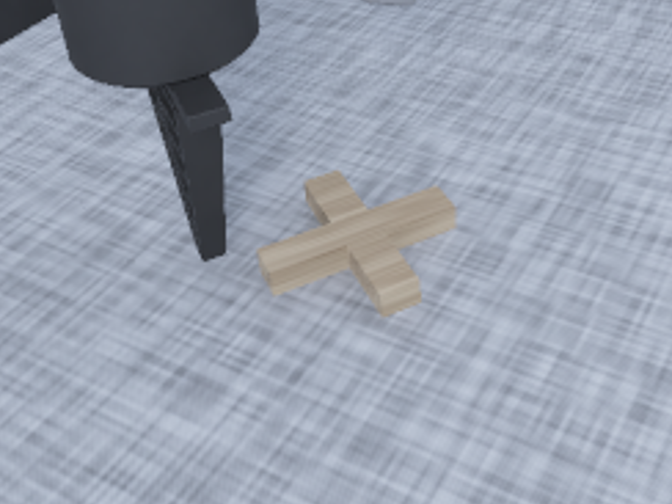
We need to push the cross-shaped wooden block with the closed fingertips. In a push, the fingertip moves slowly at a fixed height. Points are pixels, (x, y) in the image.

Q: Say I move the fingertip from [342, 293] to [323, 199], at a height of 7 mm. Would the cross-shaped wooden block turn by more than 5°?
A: Yes
